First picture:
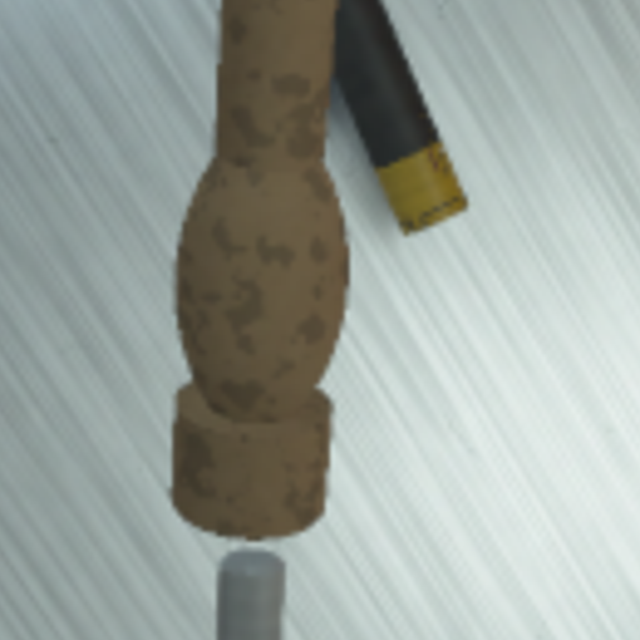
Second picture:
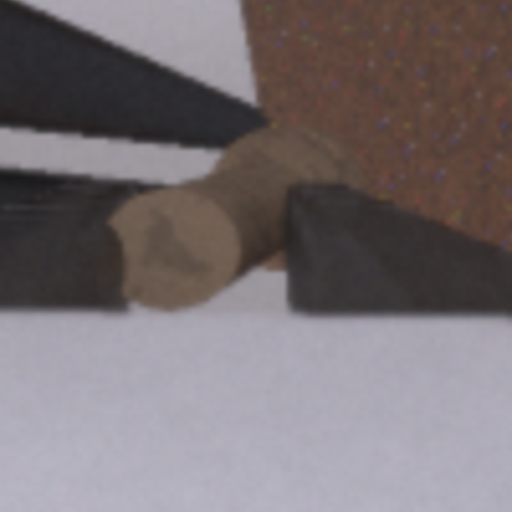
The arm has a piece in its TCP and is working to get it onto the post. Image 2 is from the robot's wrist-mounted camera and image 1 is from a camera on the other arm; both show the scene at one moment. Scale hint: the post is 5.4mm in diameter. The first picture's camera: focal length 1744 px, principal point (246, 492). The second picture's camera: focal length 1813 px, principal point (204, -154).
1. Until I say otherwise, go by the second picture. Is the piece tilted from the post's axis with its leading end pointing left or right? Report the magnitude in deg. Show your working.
Leading end at (304, 185)
50 mm back along its center line: (218, 226)
If it were straight, that would be at (350, 223)
The difference has a component of 131.2 px left
At about 13.17 px/mm, that's 131.2 / 13.17 = 10.0 mm
Its back end leans asin(10.0 / 50) = 12° that way, so its leading end points right
Final answer: 12 deg right
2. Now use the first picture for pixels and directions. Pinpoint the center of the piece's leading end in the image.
(248, 504)
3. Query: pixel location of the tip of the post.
(252, 556)
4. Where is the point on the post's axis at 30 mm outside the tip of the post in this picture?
(263, 175)
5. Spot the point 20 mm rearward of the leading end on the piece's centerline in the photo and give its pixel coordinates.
(262, 267)
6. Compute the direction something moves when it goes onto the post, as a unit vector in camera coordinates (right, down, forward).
[-0.03, 0.96, 0.28]
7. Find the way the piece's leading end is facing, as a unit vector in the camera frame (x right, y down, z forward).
[-0.05, 0.88, 0.46]
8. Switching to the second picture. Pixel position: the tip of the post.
(287, 186)
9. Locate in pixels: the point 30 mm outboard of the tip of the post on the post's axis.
(307, 205)
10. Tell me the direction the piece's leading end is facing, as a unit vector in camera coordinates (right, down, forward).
[0.18, 0.12, 0.98]
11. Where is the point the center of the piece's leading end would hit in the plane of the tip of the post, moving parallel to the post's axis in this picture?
(301, 183)
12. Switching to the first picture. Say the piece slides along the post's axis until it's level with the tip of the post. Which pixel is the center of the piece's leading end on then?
(246, 550)
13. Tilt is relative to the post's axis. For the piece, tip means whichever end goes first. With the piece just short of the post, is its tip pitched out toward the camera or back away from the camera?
Back away from the camera
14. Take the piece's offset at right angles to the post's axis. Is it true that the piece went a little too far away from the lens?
Yes
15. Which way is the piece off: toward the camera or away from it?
Away from the camera, 1.5 mm.
